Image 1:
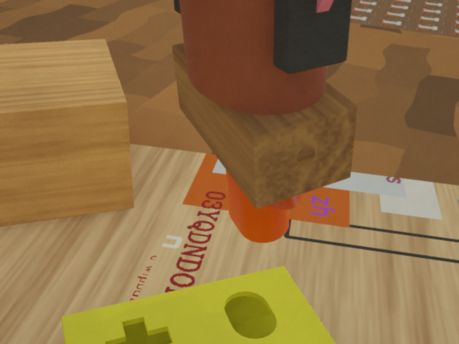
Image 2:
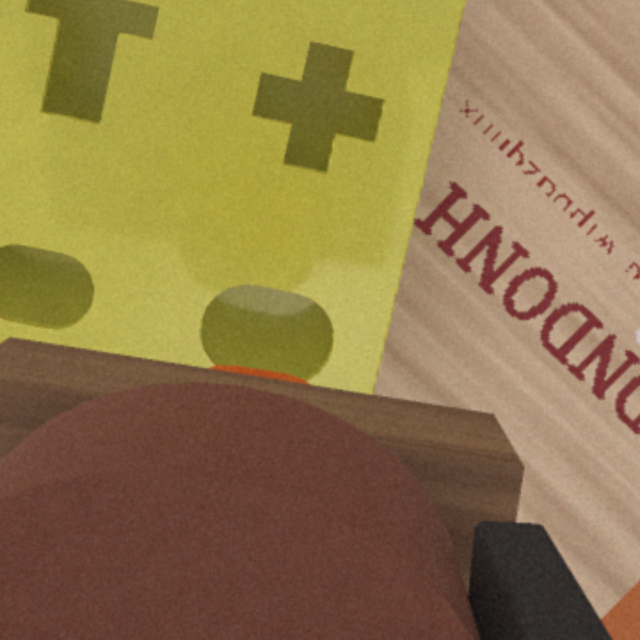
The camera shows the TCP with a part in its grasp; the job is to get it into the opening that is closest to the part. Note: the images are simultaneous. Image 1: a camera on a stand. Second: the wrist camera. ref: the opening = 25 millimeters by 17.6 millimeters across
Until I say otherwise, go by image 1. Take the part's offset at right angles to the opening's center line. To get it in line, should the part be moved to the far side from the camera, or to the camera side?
To the far side from the camera, 1.8 mm.
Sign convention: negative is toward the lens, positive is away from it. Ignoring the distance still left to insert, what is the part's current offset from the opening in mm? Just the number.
-1.8
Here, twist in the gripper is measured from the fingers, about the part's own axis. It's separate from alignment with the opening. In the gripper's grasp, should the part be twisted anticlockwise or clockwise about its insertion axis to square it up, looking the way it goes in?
Anticlockwise
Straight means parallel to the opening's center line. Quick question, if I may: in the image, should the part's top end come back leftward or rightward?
It should come back 5° rightward.
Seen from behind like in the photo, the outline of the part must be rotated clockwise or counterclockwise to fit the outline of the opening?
clockwise
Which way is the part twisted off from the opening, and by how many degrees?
Counterclockwise, 3°
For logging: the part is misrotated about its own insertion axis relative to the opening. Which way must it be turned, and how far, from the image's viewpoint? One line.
clockwise 3 degrees
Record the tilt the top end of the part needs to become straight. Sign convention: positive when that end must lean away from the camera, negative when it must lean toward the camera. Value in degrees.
6°
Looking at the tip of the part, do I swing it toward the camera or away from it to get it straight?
Toward
